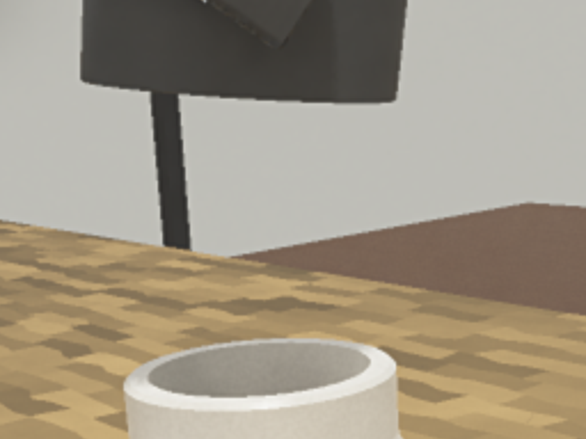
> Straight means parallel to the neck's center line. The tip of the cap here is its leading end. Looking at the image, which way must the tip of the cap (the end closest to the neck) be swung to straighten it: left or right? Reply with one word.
right
